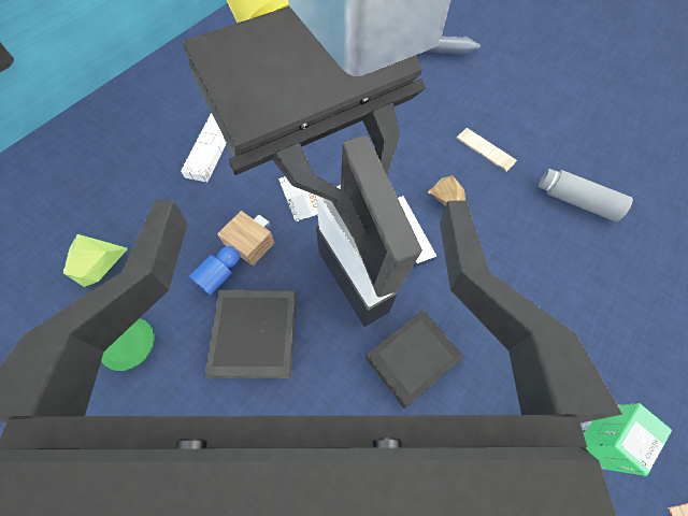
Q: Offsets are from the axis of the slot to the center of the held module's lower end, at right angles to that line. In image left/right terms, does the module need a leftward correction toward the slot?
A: Yes
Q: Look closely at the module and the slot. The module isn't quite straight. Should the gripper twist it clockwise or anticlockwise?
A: anticlockwise
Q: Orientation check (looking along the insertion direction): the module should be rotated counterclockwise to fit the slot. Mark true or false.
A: True
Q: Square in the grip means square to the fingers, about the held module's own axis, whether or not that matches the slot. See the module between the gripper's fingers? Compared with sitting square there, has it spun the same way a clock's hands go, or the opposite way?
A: It has spun the same way as a clock's hands, by 10°.
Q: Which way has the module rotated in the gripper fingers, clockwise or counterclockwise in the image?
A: Clockwise
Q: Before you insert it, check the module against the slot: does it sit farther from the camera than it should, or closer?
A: Closer
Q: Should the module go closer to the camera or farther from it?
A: Farther
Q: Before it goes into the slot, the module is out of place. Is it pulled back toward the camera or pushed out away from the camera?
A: Pulled back
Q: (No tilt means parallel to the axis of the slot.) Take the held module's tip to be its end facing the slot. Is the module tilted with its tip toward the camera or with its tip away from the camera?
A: It's tilted 3° with its tip away from the camera.
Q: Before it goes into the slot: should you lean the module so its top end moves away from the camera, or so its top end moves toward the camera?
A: away
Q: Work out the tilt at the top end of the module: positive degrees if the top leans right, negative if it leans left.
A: +2°
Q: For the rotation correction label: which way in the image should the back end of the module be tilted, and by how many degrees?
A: Left, 2°
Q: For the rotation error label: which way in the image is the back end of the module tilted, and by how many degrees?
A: Right, 2°
